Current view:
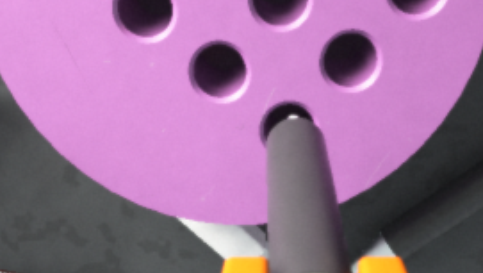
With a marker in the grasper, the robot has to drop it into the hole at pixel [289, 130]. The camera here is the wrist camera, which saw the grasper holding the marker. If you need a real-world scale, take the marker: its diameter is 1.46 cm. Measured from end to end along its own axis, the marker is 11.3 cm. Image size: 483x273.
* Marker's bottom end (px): (292, 117)
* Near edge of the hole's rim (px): (286, 105)
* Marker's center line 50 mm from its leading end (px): (300, 187)
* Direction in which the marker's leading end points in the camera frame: [0.00, -0.50, 0.87]
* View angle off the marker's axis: 18 deg
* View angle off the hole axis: 18 deg
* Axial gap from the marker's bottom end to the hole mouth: 20.5 mm
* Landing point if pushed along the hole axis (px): (290, 95)
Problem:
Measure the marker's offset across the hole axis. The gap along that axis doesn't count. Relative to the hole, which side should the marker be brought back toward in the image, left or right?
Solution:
Left
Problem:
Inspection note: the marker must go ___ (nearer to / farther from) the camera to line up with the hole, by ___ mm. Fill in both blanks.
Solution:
Farther from, 10.4 mm
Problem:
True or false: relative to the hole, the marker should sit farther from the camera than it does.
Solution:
True
